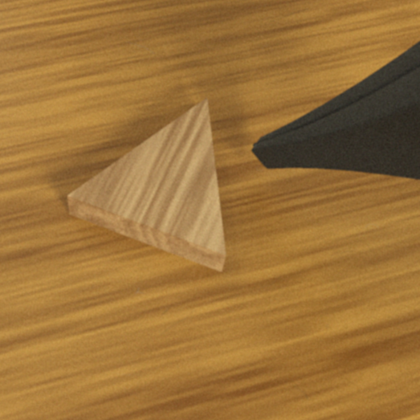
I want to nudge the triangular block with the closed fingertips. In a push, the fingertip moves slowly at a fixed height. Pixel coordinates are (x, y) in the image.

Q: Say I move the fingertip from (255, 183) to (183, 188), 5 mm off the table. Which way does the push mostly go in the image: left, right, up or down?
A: left

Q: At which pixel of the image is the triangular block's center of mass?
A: (166, 188)

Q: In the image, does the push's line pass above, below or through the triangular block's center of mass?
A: Through it

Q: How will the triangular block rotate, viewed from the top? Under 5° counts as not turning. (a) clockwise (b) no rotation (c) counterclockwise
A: b
